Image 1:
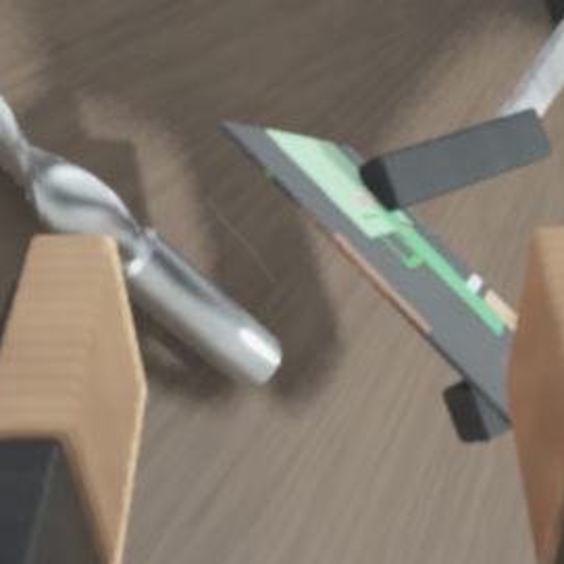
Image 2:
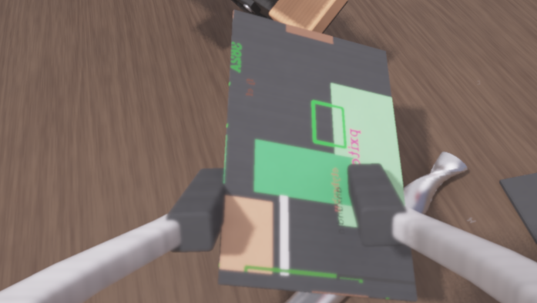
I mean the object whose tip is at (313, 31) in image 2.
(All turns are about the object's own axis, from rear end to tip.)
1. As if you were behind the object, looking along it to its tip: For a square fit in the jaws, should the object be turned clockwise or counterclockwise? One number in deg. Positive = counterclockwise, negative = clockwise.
24
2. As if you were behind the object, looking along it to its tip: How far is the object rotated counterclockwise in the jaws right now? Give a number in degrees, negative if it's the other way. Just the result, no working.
-24
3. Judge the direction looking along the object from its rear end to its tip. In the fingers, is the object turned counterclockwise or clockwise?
clockwise
